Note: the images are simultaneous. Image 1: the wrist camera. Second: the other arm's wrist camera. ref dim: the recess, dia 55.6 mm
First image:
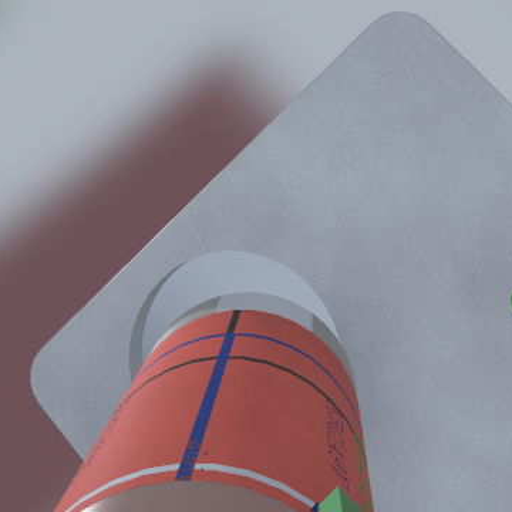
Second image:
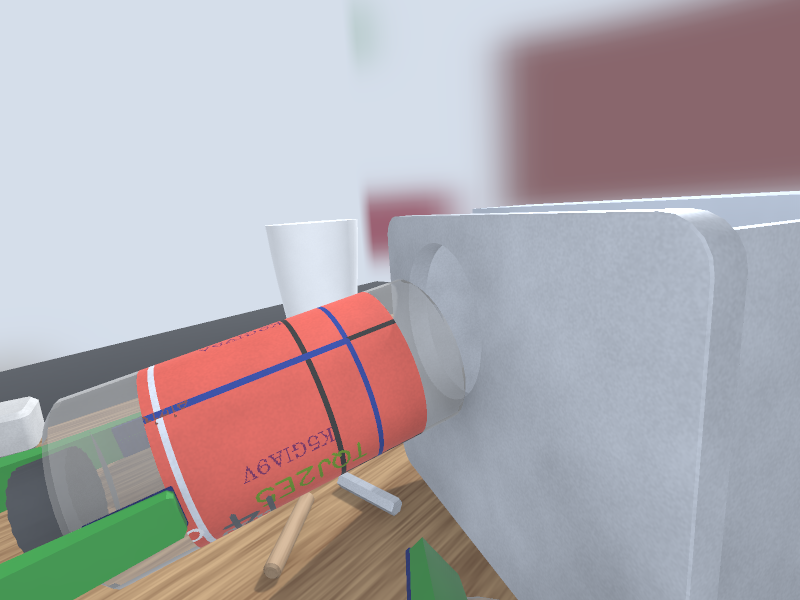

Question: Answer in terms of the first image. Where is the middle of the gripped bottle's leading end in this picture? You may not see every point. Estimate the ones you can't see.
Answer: (249, 397)
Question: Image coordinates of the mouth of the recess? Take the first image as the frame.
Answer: (233, 363)
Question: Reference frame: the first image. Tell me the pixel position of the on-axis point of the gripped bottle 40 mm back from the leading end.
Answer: (229, 489)
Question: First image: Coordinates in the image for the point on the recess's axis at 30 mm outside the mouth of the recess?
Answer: (191, 407)
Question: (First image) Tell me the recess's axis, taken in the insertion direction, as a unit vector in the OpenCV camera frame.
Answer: [0.19, 0.07, 0.98]
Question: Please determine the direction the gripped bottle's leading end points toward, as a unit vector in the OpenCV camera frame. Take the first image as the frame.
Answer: [0.00, 0.00, 1.00]
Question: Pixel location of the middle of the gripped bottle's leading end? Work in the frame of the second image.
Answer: (424, 346)
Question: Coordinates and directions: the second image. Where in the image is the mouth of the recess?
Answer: (439, 321)
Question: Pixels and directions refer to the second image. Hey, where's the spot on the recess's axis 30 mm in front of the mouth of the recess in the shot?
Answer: (358, 335)
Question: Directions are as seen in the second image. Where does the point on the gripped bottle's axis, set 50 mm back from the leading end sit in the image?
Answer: (289, 405)
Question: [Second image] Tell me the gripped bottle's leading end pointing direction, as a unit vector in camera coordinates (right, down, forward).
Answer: [0.87, -0.33, 0.38]
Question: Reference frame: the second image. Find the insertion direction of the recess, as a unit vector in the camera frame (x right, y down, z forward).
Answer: [0.93, -0.14, 0.35]
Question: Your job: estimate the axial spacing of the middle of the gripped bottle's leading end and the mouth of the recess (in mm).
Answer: 6 mm
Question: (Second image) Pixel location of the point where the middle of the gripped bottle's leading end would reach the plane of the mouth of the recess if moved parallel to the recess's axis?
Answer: (440, 343)
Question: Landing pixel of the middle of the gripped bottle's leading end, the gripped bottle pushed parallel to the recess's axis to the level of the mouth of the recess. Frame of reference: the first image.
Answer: (256, 388)
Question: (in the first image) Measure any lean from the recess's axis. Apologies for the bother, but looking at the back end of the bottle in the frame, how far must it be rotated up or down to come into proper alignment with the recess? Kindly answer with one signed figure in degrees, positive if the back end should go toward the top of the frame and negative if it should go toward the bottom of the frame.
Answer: +4°
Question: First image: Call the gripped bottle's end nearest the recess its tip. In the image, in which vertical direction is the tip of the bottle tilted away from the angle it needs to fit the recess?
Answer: Up
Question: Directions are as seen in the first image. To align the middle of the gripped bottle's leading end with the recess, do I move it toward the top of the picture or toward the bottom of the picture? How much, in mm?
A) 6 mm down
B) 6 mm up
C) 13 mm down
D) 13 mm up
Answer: B
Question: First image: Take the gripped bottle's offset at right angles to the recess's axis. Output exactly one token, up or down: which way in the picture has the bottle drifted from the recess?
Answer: down
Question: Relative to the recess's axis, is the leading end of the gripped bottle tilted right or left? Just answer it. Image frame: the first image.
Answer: Left
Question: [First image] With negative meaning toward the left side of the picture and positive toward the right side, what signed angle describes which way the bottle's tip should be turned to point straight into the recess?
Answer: +11°
